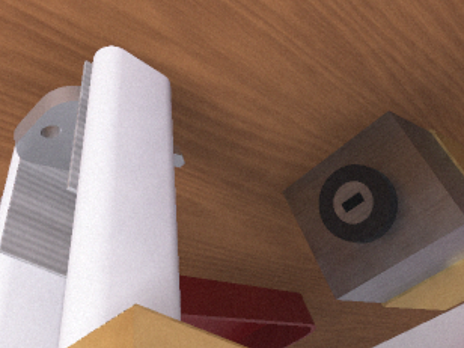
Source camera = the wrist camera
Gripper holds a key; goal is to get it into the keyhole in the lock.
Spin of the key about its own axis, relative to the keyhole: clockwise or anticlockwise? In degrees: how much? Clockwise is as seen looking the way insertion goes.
clockwise, 4°
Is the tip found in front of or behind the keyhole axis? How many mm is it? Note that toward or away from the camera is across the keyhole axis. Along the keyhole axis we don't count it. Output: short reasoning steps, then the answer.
Tip at (180, 160), keyhole at (352, 202)
Gap along the axis ≈ 60.0 mm
Pushed straight in, it lands at (322, 199)
Its miss has a component of 30.0 px away from the viewer
Scale that way ≈ 3.1 px/mm
Offset = 30.0 / 3.1 = 9.7 mm
So: behind, 9.7 mm
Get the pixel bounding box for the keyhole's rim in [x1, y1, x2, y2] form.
[341, 191, 364, 213]
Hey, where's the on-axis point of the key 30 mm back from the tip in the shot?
(74, 131)
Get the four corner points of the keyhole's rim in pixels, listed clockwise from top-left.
(341, 204), (359, 191), (364, 200), (346, 213)
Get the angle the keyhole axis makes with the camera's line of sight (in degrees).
30°
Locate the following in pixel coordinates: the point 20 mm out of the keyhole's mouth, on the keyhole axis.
(313, 191)
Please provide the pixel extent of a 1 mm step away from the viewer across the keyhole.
3.2
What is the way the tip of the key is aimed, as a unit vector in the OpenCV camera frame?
[0.74, 0.24, 0.63]
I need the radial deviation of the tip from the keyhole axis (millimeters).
9.8 mm
